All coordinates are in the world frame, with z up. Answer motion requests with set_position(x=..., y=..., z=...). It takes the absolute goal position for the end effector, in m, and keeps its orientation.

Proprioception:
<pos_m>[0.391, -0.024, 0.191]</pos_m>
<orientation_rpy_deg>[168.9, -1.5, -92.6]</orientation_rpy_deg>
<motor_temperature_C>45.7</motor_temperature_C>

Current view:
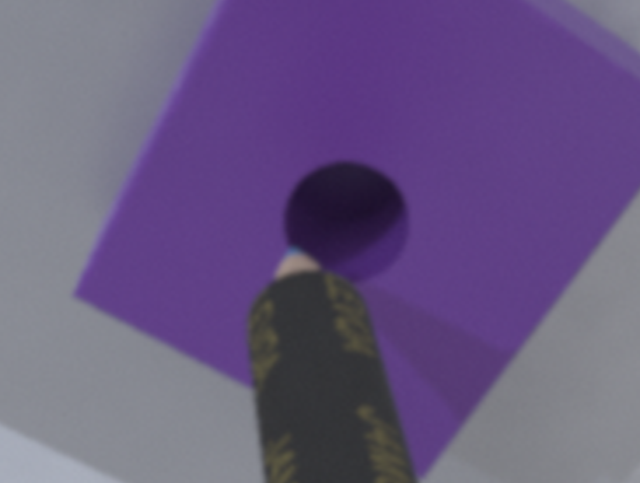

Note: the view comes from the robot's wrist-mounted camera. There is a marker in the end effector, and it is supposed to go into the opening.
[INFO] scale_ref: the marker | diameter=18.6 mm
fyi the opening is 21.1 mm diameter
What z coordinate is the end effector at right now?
0.191 m
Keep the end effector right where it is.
set_position(x=0.391, y=-0.024, z=0.191)
